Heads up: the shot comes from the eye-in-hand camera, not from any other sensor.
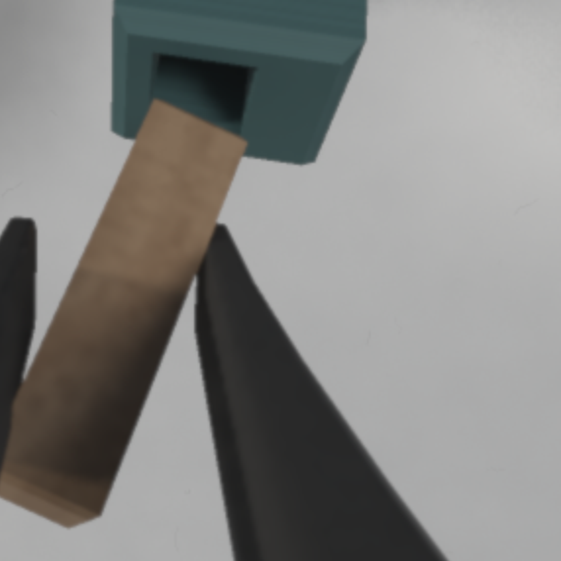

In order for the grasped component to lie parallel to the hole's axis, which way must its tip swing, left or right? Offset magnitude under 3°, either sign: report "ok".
Left
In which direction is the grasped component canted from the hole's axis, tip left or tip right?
Right
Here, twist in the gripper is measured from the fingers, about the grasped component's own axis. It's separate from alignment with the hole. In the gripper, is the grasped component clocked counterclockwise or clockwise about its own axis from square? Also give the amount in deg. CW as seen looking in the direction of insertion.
11° clockwise
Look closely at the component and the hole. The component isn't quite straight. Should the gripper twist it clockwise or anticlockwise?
anticlockwise
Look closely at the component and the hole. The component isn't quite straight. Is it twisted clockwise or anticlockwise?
clockwise
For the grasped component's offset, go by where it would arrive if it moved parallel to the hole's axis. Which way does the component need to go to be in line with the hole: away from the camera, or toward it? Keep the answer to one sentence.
It needs to go away from the camera.
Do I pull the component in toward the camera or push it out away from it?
Push it out away from the camera, 1.5 mm.
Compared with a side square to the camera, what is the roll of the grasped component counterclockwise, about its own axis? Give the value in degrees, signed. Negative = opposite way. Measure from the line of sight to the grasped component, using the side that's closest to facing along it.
-4
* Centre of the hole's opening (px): (199, 99)
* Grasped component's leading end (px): (185, 145)
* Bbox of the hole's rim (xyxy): [146, 52, 258, 140]
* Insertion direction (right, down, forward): [0.16, -0.86, 0.48]
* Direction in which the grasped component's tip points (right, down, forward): [0.37, -0.81, 0.45]
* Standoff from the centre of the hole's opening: 7.9 mm
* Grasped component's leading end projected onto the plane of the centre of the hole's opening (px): (193, 91)
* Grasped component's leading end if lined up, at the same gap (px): (191, 153)
